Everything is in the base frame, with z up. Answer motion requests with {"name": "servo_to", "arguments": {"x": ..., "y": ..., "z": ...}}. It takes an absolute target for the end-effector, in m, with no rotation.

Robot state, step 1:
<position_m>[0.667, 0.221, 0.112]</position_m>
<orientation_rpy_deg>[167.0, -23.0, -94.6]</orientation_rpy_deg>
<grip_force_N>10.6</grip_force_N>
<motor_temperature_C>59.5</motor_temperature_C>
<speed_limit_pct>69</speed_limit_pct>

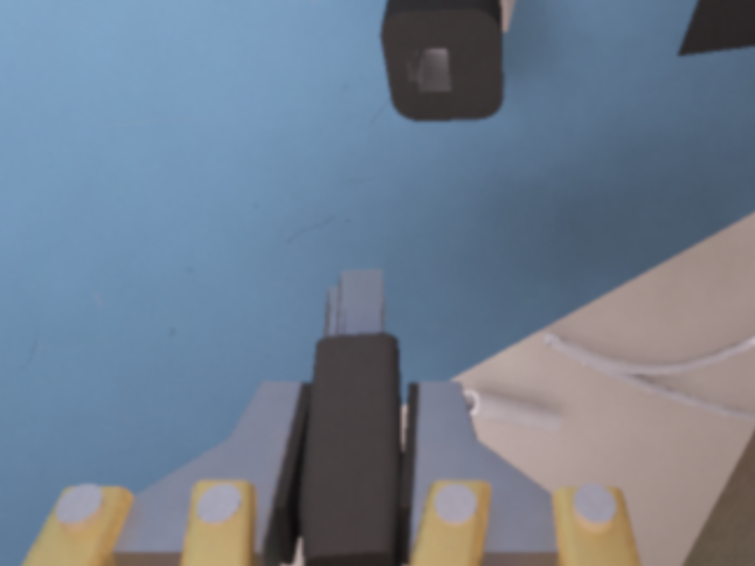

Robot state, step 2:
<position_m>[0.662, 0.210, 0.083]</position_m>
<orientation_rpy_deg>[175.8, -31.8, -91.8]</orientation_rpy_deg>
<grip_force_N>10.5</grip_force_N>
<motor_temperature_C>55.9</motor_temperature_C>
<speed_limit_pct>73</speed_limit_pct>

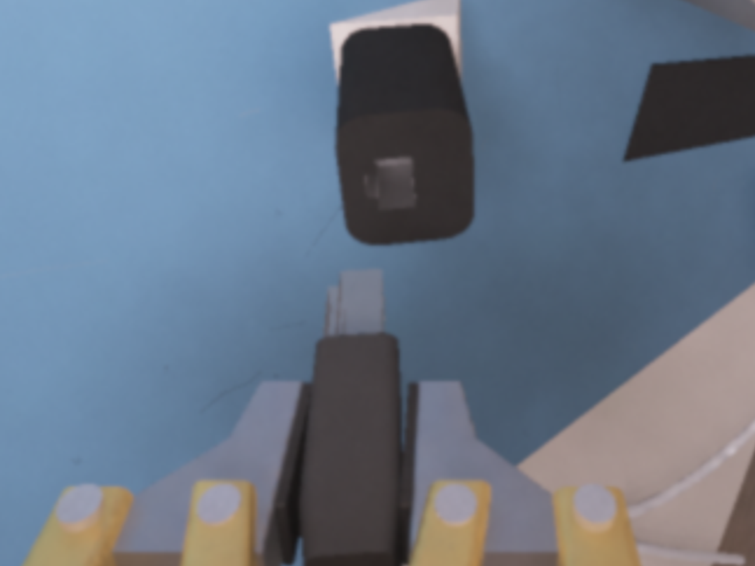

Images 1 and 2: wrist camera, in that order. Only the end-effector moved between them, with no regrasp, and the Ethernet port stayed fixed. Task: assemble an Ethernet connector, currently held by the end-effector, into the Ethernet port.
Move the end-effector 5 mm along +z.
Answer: {"name": "servo_to", "arguments": {"x": 0.662, "y": 0.210, "z": 0.088}}
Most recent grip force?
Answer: 10.5 N
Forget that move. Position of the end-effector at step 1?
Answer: [0.667, 0.221, 0.112]
